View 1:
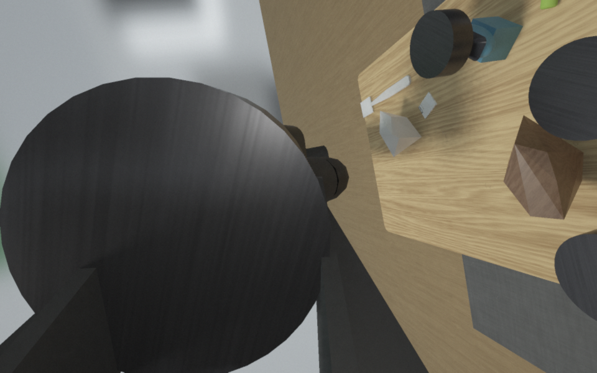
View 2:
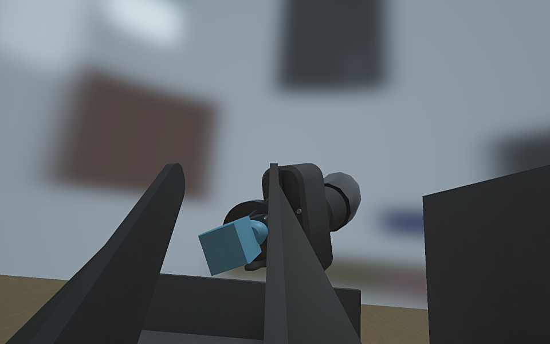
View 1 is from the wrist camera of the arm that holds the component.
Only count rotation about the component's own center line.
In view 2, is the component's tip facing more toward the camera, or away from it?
toward
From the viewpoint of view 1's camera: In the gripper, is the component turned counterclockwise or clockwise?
clockwise
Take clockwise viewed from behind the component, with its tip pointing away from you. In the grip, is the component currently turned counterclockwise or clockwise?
clockwise
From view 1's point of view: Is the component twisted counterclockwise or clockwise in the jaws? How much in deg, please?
clockwise, 14.7°
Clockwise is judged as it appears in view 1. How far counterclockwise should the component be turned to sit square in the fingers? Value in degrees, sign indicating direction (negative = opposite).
14.7
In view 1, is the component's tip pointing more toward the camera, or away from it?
away
